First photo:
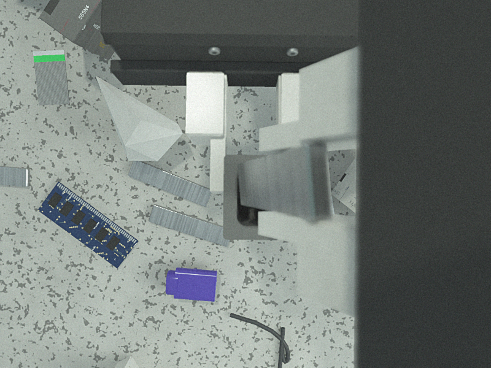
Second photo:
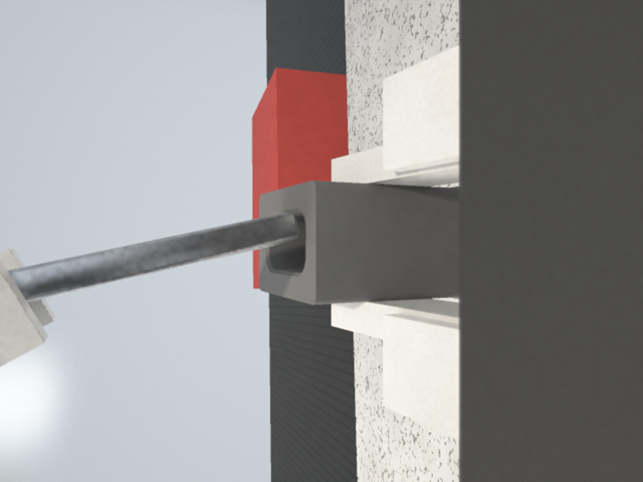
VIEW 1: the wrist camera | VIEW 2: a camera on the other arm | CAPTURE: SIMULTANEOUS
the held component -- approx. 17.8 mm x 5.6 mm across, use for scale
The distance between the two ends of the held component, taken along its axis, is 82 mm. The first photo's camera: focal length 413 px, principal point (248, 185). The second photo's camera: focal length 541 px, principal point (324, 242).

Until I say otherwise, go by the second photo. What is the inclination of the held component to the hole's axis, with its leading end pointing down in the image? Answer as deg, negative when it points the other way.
-12

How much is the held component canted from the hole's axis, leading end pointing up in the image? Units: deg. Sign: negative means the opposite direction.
12

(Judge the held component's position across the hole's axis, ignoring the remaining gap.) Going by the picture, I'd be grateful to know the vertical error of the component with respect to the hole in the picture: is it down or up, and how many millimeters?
Up, 3.0 mm

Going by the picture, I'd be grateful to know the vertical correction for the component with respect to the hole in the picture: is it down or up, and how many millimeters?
Down, 3.0 mm

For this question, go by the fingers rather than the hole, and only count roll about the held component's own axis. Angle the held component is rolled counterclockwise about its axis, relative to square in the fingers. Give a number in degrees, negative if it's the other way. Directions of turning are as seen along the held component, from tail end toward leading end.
6

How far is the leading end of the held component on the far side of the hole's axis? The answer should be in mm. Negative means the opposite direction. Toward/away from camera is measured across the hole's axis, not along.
-5.7

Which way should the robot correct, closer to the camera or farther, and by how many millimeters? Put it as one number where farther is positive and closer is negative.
+5.7 mm

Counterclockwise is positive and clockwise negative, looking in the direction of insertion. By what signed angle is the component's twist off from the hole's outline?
+6°

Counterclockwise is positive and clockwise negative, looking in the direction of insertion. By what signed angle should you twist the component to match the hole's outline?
-6°

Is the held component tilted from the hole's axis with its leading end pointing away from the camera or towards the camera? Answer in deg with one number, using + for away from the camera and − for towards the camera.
1

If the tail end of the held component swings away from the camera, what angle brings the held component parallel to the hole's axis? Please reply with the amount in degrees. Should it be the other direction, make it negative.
1

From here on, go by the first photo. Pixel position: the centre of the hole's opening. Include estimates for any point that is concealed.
(251, 197)

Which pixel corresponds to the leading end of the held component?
(245, 184)

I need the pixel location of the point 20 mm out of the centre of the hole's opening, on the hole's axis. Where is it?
(252, 199)

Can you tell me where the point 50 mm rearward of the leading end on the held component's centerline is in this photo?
(279, 182)

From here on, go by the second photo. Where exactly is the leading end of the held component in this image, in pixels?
(284, 229)

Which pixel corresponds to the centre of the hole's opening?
(283, 242)

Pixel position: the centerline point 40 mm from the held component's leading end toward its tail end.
(84, 273)

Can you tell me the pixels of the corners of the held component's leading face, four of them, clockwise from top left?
(270, 224), (295, 214), (300, 233), (274, 241)

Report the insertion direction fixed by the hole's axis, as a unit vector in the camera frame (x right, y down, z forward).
[0.91, 0.00, 0.41]

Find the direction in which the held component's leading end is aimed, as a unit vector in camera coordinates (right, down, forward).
[0.89, -0.21, 0.41]

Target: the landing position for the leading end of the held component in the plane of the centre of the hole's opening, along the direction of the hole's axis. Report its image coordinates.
(292, 229)

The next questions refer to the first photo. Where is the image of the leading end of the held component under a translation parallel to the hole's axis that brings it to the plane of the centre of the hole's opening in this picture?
(245, 184)

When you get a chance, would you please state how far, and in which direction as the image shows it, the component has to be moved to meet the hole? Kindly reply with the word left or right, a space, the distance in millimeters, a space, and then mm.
right 2.8 mm

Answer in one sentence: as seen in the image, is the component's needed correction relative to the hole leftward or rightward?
Its needed correction is rightward.

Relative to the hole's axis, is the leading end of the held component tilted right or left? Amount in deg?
Left, 12 degrees

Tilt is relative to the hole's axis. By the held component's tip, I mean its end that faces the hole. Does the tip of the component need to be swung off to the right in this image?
Yes.
